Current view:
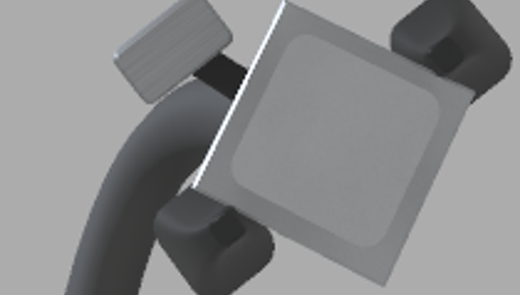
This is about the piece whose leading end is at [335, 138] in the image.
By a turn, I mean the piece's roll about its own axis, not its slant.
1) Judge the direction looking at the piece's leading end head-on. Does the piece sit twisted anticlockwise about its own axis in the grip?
Yes
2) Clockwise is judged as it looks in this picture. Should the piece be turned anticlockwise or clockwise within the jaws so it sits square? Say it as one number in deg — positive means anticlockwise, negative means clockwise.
-26
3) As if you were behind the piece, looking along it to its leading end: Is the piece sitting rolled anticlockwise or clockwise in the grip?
Clockwise
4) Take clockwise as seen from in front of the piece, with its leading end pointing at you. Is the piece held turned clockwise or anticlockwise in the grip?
Anticlockwise
